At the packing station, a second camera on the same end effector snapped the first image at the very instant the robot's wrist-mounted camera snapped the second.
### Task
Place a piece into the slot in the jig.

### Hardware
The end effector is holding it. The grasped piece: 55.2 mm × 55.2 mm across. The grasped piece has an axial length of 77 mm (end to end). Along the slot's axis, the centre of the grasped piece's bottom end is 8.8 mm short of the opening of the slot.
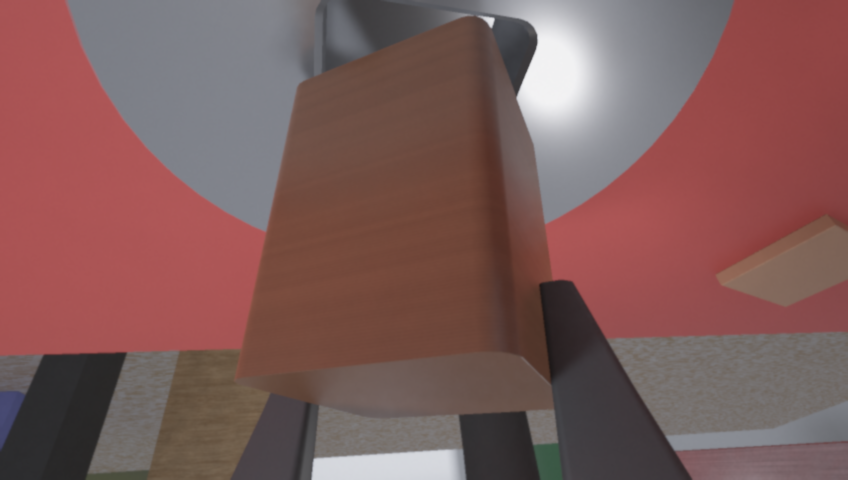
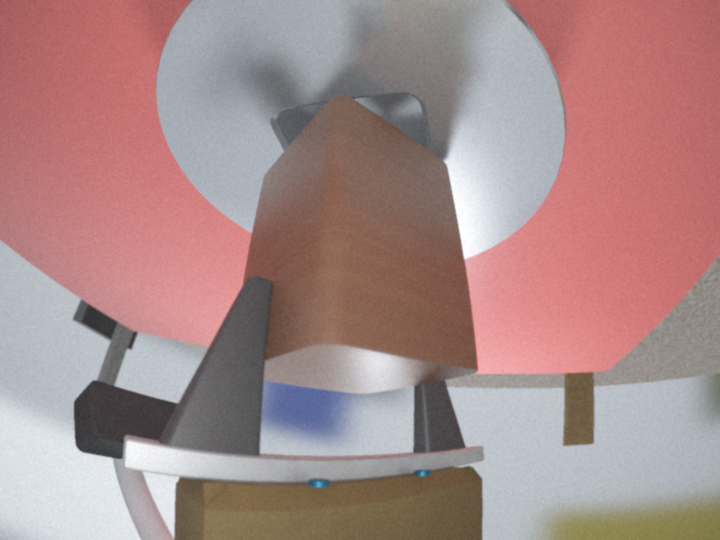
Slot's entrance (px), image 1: (416, 105)
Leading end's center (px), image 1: (423, 123)
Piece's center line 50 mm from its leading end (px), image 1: (421, 278)
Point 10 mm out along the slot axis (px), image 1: (418, 126)
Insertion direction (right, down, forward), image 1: [-0.09, -0.80, 0.60]
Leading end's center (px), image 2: (353, 173)
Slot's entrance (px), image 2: (358, 160)
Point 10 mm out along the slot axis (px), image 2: (354, 178)
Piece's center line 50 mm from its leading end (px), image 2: (351, 291)
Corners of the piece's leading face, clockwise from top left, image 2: (339, 89), (453, 168), (362, 228), (259, 181)
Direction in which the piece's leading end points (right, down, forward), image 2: [0.01, -0.87, 0.49]
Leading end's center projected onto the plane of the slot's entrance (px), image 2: (357, 158)
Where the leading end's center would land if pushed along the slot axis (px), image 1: (421, 105)
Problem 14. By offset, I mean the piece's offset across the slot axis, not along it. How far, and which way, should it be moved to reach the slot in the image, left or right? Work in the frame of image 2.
1 mm right
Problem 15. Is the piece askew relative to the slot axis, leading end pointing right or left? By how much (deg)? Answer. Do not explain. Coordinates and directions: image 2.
Left, 10 degrees
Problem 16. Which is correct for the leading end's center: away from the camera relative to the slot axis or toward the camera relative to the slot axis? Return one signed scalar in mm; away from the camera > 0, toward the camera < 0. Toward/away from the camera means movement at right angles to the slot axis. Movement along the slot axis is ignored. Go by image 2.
-1
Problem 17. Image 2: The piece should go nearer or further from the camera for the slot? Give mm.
Further, 1 mm.
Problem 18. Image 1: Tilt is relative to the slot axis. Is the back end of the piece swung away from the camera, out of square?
Yes
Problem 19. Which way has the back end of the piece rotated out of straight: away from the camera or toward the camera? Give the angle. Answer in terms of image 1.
Away from the camera, 7°
